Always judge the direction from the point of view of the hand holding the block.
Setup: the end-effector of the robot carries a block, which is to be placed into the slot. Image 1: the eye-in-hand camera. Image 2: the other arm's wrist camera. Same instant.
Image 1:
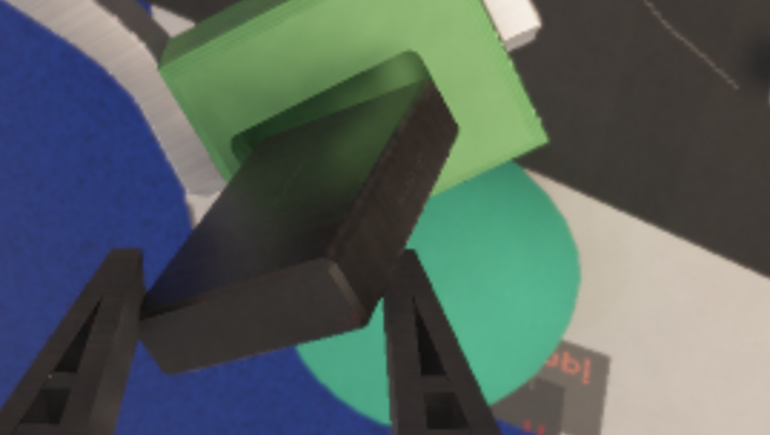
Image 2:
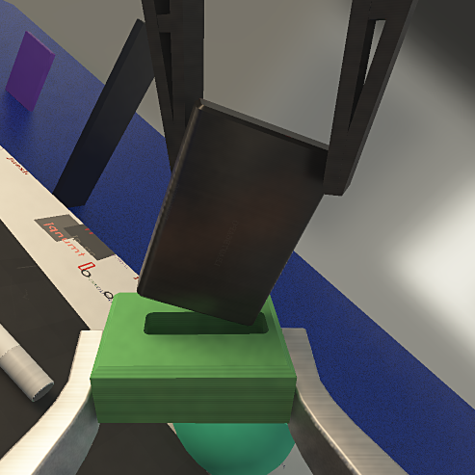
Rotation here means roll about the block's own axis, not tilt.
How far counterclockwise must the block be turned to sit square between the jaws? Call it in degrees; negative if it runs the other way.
-31

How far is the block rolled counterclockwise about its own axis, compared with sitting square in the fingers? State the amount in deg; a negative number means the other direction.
+31
